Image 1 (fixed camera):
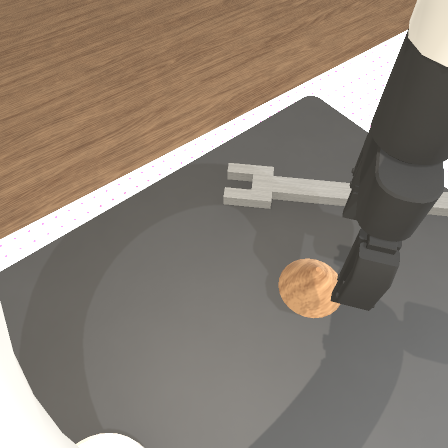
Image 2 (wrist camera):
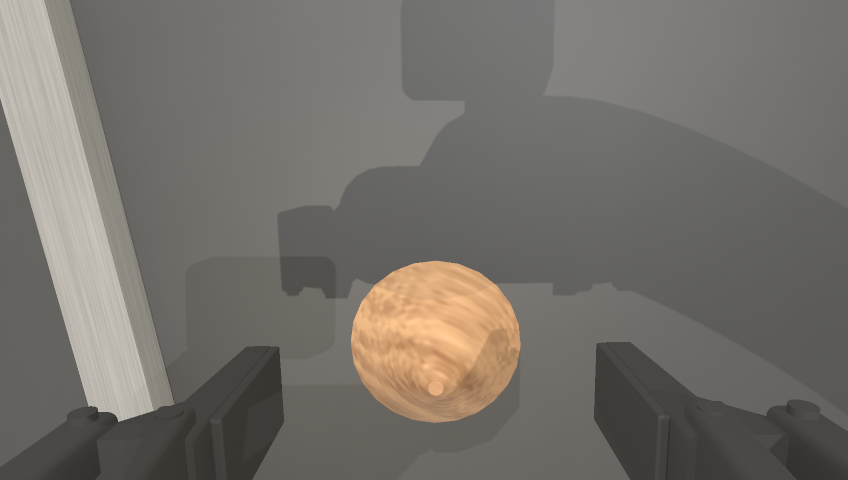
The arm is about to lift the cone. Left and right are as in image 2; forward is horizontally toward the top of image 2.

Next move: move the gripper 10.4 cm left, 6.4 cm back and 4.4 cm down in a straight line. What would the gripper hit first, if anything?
Nothing
